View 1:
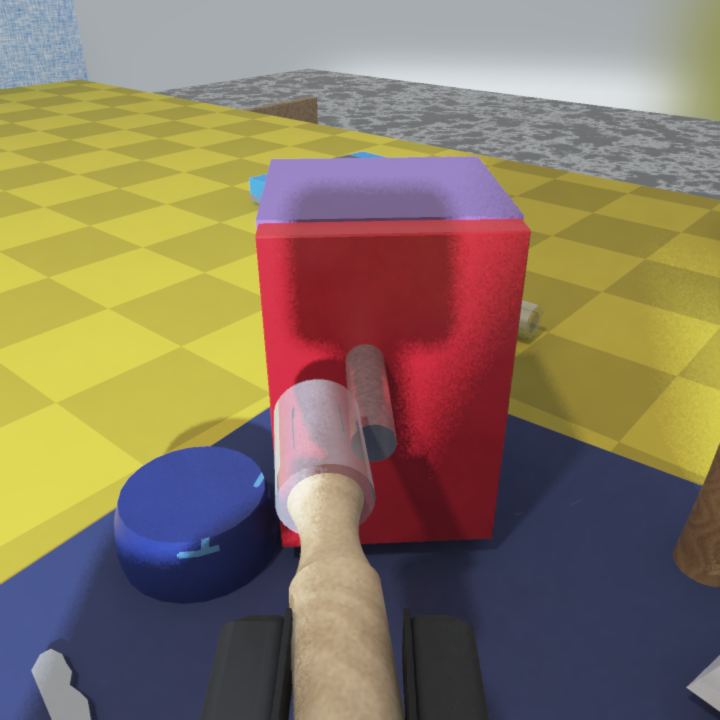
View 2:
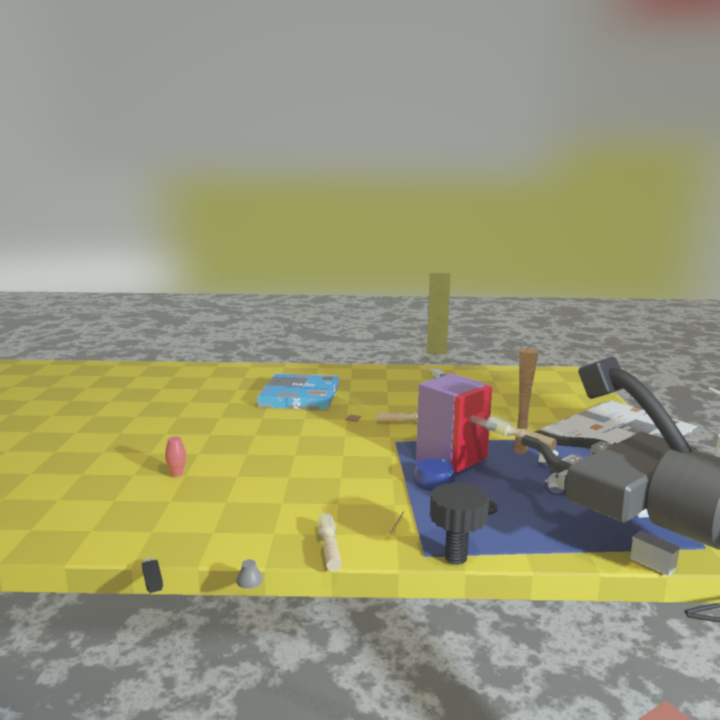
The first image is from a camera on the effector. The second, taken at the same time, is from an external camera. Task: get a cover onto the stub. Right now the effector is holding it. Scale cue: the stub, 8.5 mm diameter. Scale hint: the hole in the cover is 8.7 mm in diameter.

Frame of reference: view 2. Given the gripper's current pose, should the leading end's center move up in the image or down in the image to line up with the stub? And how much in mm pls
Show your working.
Leading end at (490, 423), stub at (494, 427)
Gap along the axis ≈ 0.7 mm
Pushed straight on, it lands at (489, 423)
Its miss has a component of 2.2 px up in the image
Scale that way ≈ 0.98 px/mm
Offset = 2.2 / 0.98 = 2.2 mm
So: Down, 2.2 mm
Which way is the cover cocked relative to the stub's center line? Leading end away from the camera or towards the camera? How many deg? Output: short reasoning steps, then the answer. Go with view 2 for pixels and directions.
Leading end at (490, 423)
50 mm back along its center line: (534, 438)
If it were straight, that would be at (532, 437)
The difference has a component of 2.0 px away from the camera
At about 0.51 px/mm, that's 2.0 / 0.51 = 3.9 mm
Its tail end leans asin(3.9 / 50) = 4° that way, so its leading end points towards the camera
So: Towards, 4 deg
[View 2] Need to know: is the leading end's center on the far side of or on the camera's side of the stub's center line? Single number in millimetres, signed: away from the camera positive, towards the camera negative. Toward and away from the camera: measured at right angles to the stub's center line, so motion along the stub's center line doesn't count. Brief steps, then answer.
View 2: leading end at (490, 423), stub at (494, 427)
View 1: leading end at (316, 413), stub at (373, 443)
Let g be the gap along the axis, d the offset away from view 2's camera, and s the offset downward in view 2
s ≈ -2.3 mm
In view 2 it looks -6.0 mm out along the axis: 0.85 g + 0.53 d = -6.0
In view 1 it looks -9.4 mm across the axis (right is positive): 0.85 d - 0.52 s = -9.4
Solving: g = 0.7 mm, d = -12.5 mm
So: -12.5
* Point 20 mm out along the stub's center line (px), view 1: (382, 521)
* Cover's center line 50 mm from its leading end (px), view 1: (344, 674)
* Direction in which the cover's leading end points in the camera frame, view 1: [-0.13, -0.53, 0.84]
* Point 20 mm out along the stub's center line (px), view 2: (511, 433)
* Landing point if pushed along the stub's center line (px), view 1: (316, 411)
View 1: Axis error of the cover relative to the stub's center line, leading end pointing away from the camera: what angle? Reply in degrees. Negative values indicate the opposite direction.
-2
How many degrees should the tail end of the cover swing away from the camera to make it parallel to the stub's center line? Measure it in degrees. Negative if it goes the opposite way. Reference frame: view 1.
-2
